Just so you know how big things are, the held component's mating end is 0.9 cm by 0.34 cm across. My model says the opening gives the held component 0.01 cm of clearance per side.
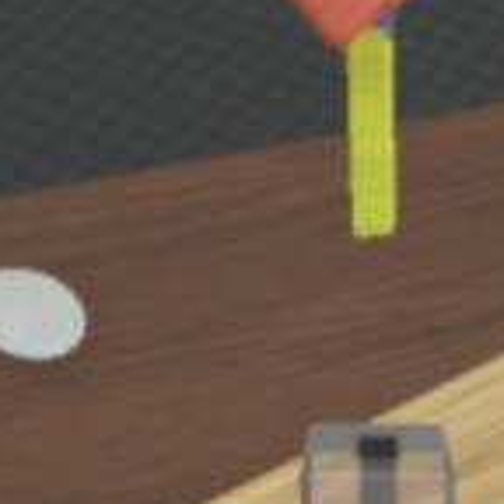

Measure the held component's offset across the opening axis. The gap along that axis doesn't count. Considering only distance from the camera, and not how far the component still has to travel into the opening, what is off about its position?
It is too far from the camera
